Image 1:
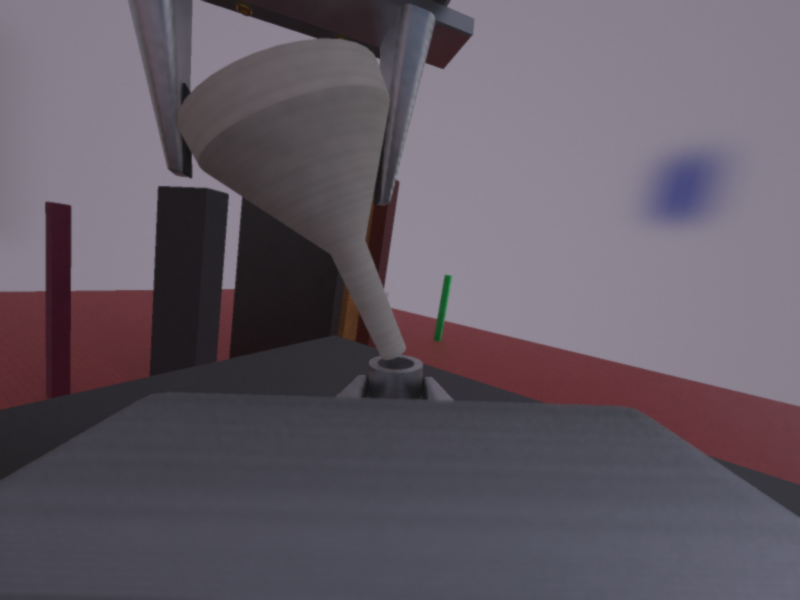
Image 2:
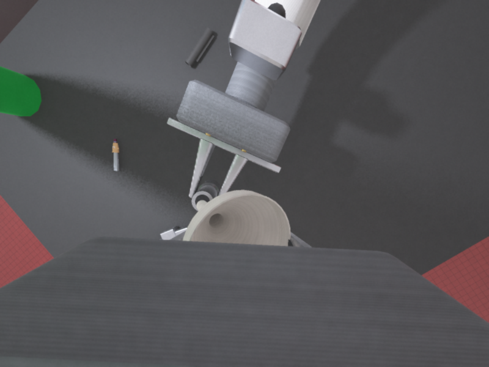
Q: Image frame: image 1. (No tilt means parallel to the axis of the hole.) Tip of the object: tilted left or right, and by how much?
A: Right by 23.1°

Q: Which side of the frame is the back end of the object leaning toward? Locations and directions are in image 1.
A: Left

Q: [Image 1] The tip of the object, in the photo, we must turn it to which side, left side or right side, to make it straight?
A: left

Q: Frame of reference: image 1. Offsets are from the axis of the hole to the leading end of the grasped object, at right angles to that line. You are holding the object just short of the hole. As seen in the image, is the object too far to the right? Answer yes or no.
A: No

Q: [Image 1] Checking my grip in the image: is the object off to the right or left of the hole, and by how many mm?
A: Left, 1.1 mm

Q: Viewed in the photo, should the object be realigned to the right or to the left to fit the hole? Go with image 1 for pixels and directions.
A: Right

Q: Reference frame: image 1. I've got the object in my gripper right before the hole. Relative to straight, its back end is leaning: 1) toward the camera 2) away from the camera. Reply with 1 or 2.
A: 1

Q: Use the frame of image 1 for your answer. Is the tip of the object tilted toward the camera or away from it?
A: away

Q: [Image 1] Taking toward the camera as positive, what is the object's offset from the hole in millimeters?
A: -2.5 mm

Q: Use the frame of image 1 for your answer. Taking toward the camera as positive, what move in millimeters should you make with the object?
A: 2.5 mm

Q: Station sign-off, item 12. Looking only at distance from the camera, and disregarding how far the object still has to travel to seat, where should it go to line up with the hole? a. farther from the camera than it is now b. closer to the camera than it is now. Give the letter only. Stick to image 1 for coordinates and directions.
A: b
